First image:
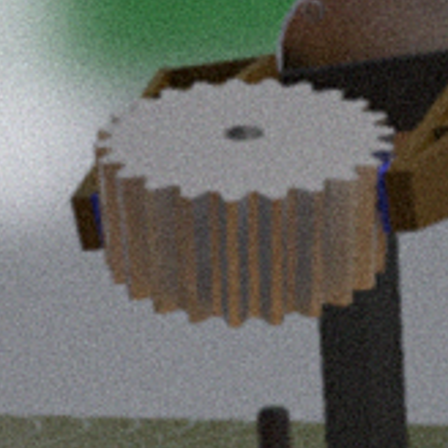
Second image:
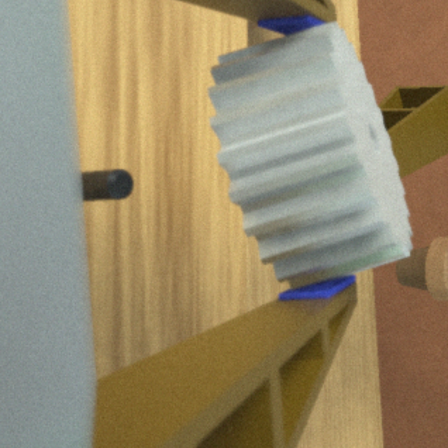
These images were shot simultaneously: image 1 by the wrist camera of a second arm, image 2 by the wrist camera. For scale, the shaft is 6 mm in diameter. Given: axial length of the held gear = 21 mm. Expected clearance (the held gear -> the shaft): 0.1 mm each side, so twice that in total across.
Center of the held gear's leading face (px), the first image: [245, 251]
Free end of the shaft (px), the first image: [272, 407]
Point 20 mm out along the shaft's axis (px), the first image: [264, 295]
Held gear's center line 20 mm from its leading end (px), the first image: [243, 138]
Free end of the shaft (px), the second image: [123, 184]
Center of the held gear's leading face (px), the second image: [268, 171]
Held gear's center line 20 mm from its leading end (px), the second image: [370, 140]
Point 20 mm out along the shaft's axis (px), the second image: [204, 178]
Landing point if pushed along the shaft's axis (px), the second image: [156, 178]
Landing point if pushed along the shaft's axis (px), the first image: [257, 416]
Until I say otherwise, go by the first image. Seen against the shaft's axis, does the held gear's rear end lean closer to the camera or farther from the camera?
Closer
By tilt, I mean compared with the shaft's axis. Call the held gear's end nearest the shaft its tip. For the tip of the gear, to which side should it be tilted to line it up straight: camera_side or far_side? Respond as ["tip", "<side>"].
["tip", "camera_side"]
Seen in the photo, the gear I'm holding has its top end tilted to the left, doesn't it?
No
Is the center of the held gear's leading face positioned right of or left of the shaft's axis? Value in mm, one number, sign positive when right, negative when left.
-2.7
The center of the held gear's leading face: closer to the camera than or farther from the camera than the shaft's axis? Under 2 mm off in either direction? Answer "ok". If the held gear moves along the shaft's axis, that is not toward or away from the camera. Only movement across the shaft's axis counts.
Closer
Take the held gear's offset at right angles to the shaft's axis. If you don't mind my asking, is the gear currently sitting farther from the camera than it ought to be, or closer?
closer
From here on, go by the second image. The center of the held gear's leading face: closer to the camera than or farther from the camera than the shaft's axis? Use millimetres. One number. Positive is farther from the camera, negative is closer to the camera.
7.6
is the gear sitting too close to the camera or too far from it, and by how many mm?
too far from the camera, 7.6 mm
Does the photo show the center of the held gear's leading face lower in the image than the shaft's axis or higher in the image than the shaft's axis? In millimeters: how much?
Higher, 0.6 mm
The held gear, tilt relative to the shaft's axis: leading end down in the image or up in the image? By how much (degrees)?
Down, 14°
